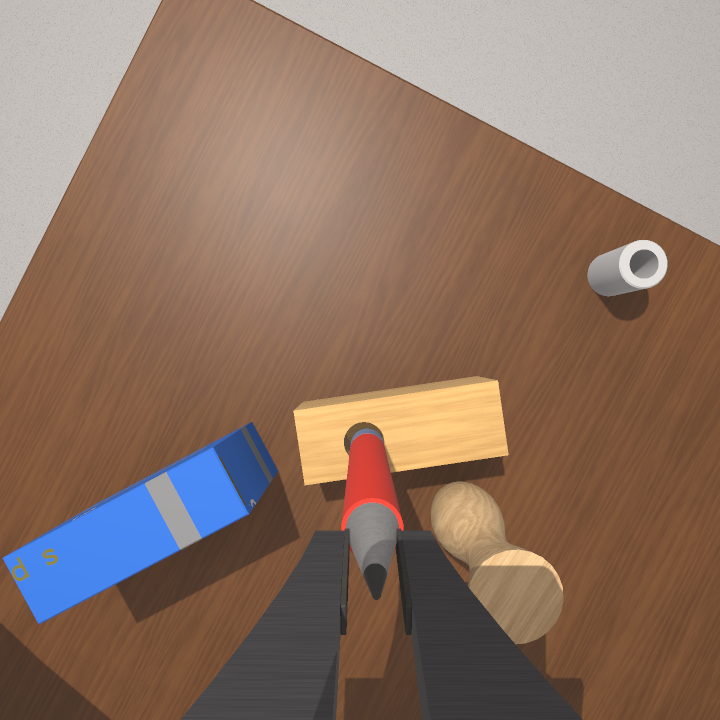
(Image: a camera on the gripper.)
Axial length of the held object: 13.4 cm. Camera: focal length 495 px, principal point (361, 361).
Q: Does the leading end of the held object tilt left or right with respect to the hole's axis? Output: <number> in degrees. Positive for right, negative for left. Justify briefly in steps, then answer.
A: Leading end at (367, 444)
50 mm back along its center line: (368, 472)
If it were straight, that would be at (369, 472)
The difference has a component of 0.8 px left
At about 2.92 px/mm, that's 0.8 / 2.92 = 0.3 mm
Its back end leans asin(0.3 / 50) = 0° that way
Final answer: 0
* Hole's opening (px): (364, 442)
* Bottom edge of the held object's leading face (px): (367, 458)
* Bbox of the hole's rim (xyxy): [343, 422, 384, 462]
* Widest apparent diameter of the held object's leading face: 29 px
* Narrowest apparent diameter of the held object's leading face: 28 px
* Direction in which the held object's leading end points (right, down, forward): [0.00, -0.03, 1.00]
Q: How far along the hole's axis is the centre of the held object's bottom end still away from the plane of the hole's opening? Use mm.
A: Hard to tell when looking along the axis: about 0 to 17 mm. A look from the side would help.
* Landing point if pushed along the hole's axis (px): (367, 444)
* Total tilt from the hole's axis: 0°
